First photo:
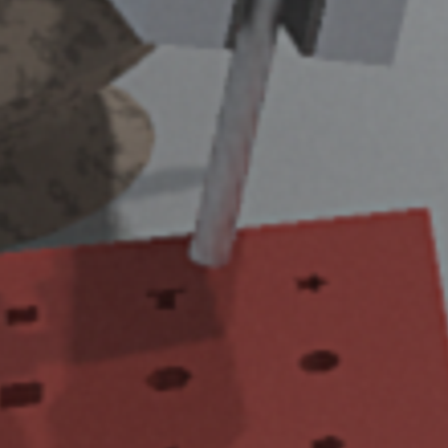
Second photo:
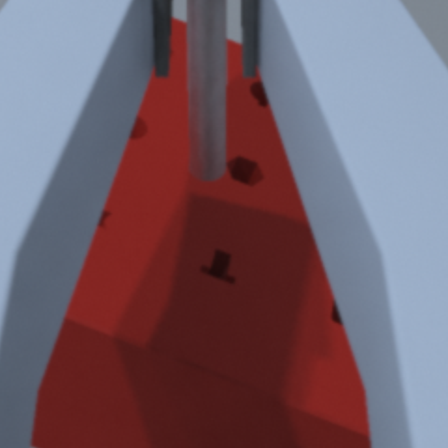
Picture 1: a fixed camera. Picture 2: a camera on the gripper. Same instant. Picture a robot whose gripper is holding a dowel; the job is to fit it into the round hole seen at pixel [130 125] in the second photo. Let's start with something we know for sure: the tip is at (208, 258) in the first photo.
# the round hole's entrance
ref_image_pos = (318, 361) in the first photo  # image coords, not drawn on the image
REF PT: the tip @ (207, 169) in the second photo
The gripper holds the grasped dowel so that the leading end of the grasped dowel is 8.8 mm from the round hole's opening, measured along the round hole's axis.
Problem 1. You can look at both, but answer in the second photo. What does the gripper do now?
Swing the dowel's top 17 degrees to the right and 5 degrees away from the viewer, pivoting on its tip. Shift the dowel 12.4 mm to the left and 12.0 mm away from the viewer. Then guide it straight in.
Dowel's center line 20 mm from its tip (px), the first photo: (240, 109)
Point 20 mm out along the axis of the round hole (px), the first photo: (302, 216)
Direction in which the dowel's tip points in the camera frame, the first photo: [-0.20, 0.88, 0.43]
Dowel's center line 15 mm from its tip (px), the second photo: (207, 84)
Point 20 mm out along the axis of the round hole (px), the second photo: (169, 23)
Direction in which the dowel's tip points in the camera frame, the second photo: [0.00, 0.83, 0.56]
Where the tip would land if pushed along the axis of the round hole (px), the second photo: (188, 213)
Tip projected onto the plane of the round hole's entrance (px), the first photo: (216, 321)
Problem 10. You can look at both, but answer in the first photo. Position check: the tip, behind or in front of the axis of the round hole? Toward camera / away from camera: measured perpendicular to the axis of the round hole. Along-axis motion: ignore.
Behind
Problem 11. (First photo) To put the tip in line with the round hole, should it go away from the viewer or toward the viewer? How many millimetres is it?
12.6 mm toward
